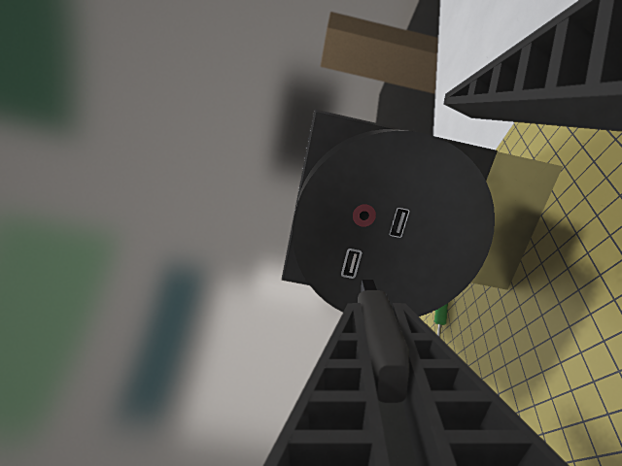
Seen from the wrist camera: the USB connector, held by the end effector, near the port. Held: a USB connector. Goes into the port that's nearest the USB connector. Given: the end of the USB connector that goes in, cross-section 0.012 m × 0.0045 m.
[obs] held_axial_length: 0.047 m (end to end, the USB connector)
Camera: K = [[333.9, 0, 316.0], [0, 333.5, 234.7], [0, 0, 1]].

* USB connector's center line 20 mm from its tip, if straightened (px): [375, 323]

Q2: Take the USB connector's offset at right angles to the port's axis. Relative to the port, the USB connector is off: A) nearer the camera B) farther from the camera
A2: B

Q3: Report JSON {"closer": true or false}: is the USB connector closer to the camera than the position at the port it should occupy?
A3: {"closer": false}
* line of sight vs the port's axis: 25°

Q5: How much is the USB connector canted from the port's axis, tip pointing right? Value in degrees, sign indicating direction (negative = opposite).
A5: 0

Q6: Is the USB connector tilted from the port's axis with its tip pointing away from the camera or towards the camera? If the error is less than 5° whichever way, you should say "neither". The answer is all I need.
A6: neither
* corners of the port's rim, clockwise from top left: [349, 250], [359, 252], [353, 276], [343, 274]
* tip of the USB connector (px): [366, 293]
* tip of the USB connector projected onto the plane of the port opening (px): [358, 264]
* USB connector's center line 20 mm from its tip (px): [375, 323]

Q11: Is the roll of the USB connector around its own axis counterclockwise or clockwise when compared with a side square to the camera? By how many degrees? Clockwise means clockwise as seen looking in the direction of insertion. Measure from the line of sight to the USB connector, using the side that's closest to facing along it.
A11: 17° clockwise

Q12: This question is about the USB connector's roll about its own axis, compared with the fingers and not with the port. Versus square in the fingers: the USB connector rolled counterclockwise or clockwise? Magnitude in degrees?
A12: 0°
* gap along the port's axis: 27 mm
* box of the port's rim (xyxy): [343, 250, 359, 276]

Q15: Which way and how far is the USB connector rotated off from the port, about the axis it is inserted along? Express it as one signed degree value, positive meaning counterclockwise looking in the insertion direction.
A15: +12°
